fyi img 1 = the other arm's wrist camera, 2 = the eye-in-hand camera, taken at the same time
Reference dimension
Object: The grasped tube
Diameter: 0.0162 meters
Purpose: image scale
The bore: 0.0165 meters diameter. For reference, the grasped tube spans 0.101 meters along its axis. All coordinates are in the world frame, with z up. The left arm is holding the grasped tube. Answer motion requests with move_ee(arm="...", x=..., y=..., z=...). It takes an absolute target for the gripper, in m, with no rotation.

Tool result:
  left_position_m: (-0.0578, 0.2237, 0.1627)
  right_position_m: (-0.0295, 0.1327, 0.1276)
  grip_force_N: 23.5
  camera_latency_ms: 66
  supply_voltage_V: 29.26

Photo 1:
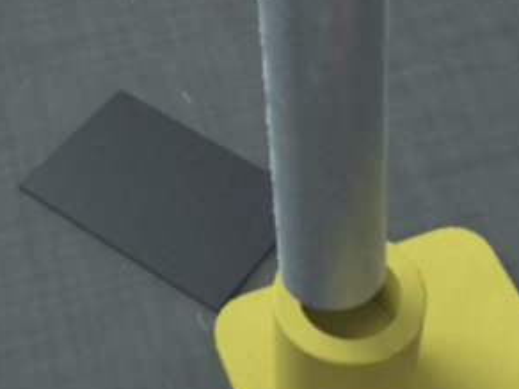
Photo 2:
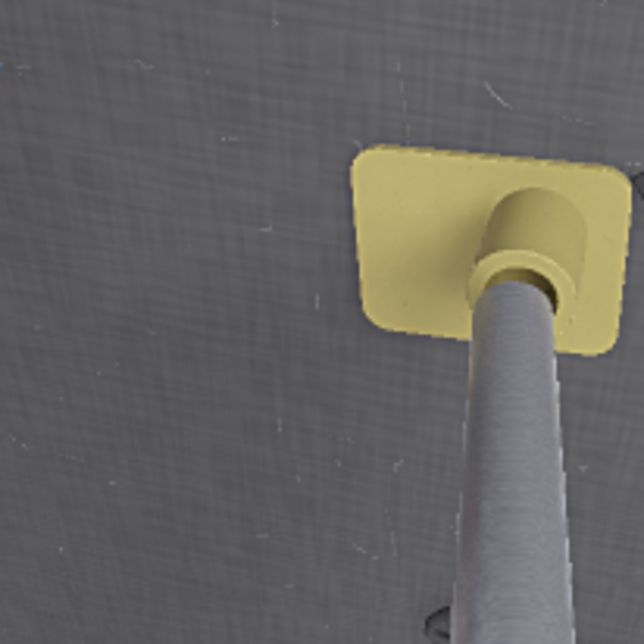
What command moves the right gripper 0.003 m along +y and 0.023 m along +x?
move_ee(arm="right", x=-0.0065, y=0.1357, z=0.1276)
